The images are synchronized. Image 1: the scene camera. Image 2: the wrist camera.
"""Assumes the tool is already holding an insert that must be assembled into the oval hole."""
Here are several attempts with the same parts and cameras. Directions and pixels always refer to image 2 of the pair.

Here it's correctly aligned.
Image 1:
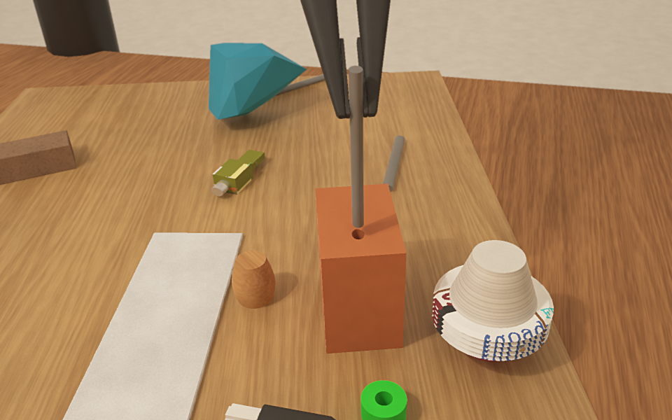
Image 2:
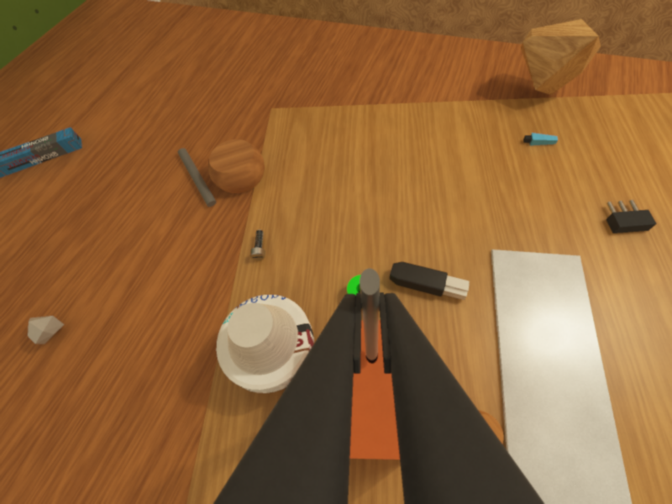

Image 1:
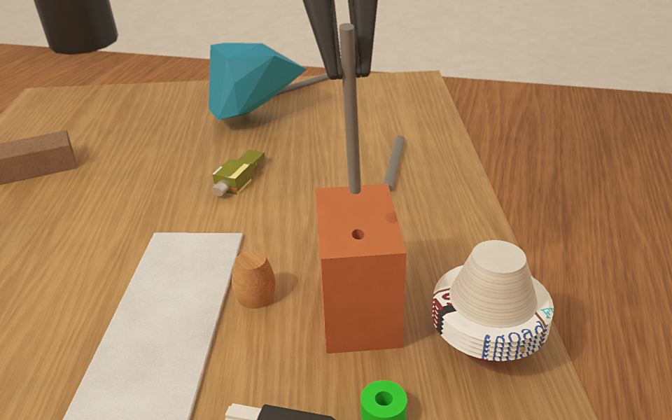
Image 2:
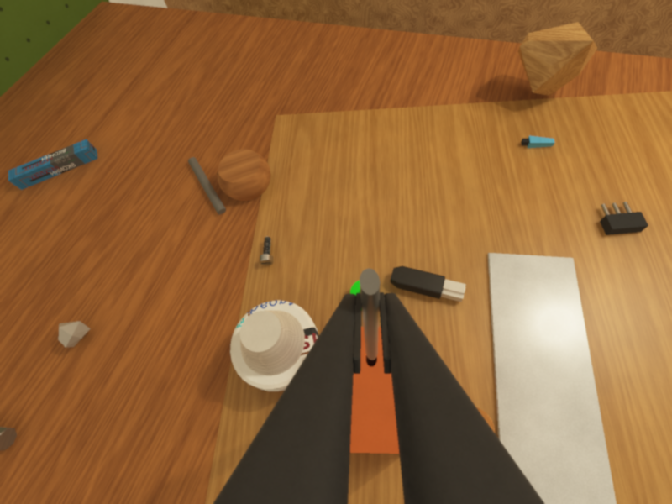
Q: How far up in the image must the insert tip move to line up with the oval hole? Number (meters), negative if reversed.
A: 0.002

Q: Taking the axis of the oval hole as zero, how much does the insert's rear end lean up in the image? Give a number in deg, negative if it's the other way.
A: 2

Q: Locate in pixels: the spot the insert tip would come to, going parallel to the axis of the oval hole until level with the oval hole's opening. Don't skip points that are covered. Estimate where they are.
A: [373, 361]

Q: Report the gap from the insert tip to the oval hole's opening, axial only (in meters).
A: 0.025 m
